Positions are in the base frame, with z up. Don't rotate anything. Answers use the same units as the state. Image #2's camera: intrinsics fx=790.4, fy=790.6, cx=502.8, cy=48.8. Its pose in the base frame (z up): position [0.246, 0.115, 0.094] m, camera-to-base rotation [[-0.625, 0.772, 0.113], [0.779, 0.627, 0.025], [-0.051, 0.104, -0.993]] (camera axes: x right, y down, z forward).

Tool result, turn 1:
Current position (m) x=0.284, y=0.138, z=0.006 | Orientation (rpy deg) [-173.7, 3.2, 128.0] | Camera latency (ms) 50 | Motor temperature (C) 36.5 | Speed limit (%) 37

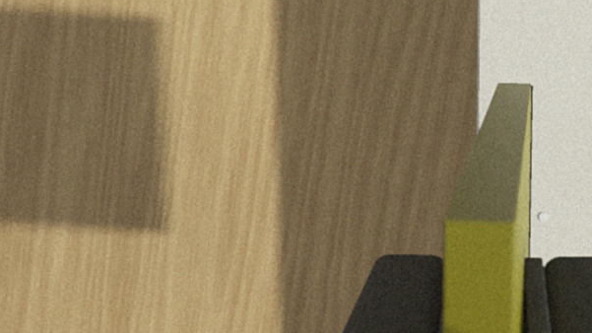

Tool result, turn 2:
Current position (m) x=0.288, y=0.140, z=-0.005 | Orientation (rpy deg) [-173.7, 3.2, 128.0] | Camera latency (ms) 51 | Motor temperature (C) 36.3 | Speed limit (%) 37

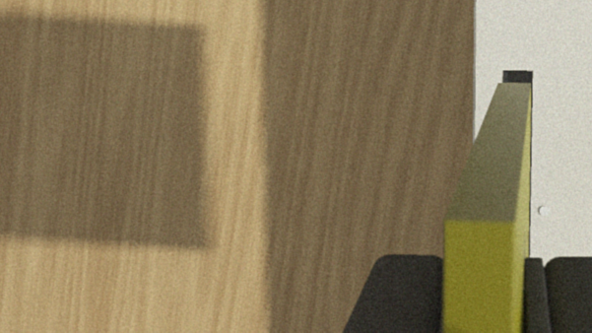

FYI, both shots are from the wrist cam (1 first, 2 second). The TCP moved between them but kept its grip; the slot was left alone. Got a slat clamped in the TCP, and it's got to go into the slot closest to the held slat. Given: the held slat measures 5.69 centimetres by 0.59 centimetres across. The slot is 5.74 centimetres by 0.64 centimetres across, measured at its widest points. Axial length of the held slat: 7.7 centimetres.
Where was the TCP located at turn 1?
x=0.284, y=0.138, z=0.006
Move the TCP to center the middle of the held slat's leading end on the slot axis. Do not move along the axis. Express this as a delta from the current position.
x=0.000, y=0.000, z=0.000
